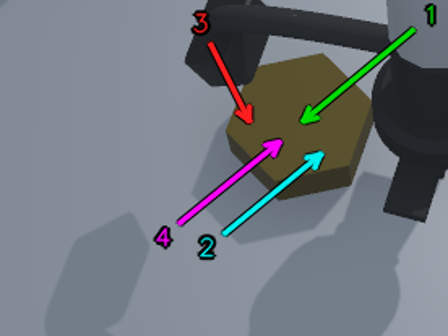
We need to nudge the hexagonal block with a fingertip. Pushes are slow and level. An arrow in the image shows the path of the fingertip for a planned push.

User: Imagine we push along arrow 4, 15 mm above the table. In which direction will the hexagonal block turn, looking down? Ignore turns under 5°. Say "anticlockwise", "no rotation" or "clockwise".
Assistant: no rotation
